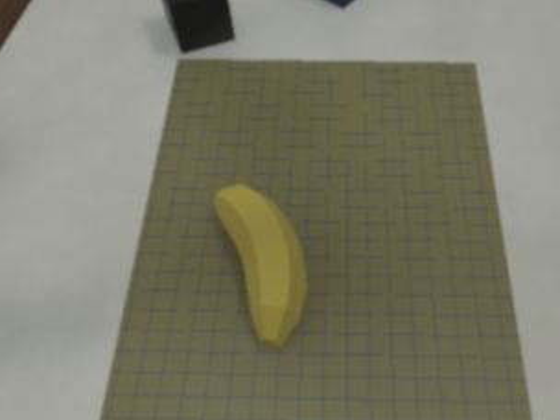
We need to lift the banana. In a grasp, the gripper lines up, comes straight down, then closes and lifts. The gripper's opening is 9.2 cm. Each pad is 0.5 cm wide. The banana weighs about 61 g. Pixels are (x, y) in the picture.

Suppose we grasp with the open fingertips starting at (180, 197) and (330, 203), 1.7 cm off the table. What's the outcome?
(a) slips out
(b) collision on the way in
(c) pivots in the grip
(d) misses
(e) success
a
